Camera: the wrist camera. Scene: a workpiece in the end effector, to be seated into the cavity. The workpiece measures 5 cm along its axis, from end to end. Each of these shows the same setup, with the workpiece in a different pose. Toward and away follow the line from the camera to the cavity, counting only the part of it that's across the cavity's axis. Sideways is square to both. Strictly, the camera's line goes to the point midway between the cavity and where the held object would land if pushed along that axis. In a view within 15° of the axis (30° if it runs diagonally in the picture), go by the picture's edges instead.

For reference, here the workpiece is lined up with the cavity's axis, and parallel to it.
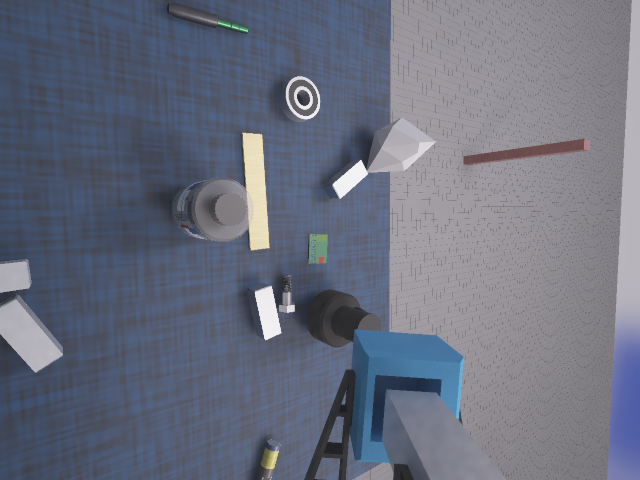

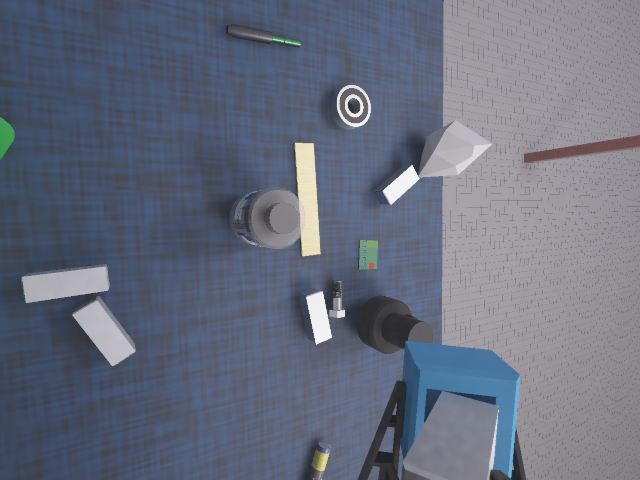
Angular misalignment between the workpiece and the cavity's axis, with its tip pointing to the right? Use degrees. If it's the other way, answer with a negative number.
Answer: 20
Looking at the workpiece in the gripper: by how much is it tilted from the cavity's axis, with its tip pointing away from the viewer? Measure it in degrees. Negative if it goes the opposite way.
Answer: 12
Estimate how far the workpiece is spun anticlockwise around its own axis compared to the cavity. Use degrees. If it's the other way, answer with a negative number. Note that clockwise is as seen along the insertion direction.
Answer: 0
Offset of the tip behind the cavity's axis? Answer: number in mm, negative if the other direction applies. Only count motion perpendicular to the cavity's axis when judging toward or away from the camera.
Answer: -3
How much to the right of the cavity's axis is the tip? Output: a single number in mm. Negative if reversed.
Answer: 3
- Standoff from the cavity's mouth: 7 mm

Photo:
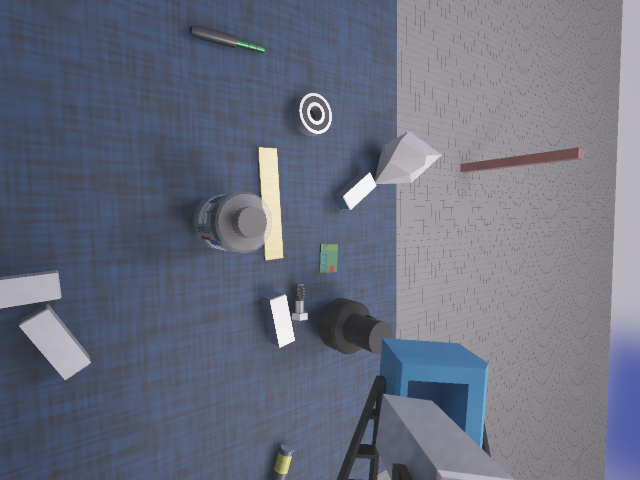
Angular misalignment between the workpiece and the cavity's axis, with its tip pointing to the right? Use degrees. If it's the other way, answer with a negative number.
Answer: -2
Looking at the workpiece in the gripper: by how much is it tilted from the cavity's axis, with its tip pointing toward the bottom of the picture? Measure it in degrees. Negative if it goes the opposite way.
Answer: 4
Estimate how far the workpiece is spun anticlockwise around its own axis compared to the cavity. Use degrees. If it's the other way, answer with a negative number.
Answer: -5
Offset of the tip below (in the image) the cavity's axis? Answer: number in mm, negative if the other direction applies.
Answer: -4
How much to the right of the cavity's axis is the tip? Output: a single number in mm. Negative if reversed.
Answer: -17
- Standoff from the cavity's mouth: 15 mm

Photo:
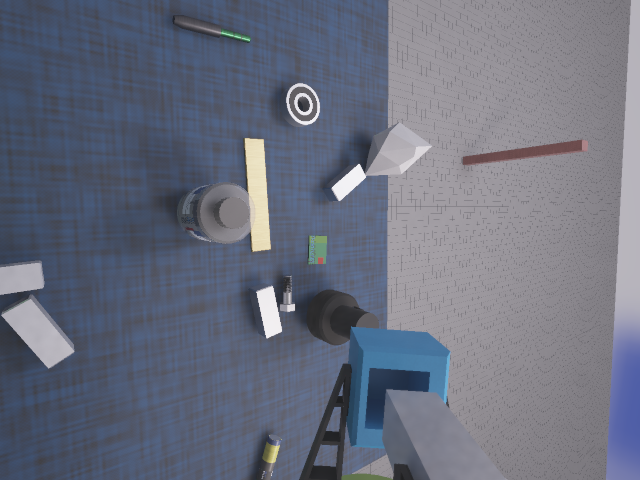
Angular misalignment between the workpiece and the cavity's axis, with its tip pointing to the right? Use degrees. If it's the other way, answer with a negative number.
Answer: 0
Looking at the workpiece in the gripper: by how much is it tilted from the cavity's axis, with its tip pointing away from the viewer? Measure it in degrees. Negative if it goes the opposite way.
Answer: 0
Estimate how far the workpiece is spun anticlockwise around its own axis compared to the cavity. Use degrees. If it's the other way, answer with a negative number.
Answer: 0
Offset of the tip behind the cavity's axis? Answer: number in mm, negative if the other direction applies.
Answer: -2
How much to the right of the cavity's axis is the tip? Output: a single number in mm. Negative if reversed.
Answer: 1
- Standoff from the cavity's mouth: 16 mm

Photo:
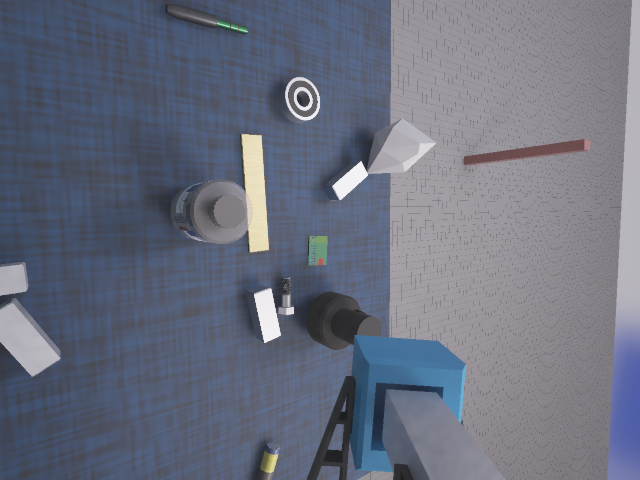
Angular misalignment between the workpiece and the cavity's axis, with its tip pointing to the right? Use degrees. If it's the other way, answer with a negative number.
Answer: 0
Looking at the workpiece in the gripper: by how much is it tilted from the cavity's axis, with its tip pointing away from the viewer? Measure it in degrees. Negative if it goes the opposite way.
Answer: 0
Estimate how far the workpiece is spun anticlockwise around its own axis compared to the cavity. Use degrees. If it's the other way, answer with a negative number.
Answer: 0
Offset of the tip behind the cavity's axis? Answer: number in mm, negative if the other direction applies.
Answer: -2
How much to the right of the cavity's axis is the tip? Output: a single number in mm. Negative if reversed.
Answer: 1
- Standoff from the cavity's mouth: 1 mm

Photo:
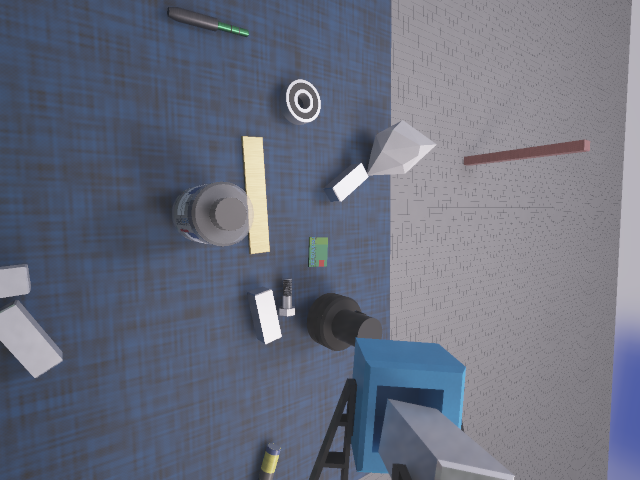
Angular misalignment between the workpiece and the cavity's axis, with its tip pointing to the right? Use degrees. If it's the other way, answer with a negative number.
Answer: -5
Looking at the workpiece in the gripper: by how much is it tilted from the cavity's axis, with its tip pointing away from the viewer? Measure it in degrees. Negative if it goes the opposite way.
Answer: 7
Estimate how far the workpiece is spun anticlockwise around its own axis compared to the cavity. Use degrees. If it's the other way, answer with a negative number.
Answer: -8
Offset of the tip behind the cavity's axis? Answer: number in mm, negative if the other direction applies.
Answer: 1
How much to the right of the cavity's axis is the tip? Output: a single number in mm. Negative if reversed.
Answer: -2
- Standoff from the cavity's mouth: 3 mm

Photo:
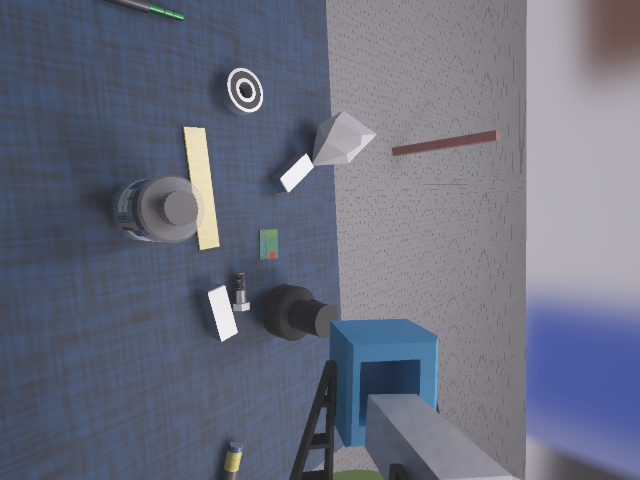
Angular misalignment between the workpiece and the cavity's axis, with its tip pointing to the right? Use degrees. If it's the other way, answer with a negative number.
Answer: -2
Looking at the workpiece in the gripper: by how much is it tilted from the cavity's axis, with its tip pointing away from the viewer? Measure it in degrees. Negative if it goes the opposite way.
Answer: 2
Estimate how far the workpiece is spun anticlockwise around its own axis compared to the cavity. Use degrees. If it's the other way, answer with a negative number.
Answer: -3
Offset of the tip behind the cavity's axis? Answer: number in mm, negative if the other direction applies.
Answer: 1
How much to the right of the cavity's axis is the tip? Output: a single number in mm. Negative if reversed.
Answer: -6
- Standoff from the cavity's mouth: 10 mm

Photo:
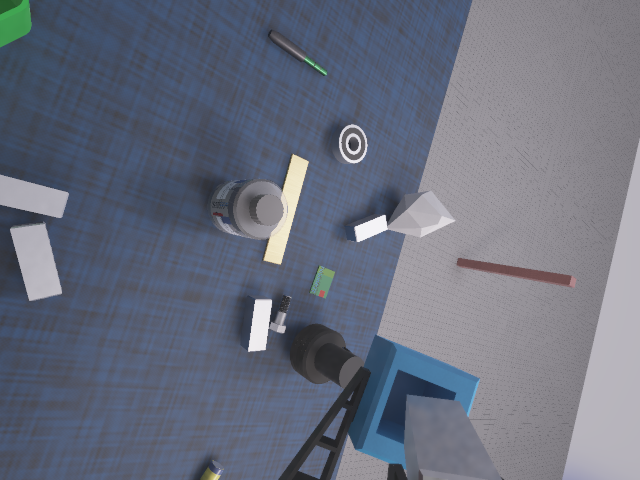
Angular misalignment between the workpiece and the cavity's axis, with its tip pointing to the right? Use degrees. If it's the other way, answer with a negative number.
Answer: 15
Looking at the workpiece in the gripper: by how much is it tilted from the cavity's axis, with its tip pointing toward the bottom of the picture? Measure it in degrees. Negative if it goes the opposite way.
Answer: -4
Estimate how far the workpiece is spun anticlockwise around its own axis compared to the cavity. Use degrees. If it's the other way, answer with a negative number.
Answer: 18
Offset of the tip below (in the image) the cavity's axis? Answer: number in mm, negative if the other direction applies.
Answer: 1
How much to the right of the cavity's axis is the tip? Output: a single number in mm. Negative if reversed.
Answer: 2
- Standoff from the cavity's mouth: 9 mm
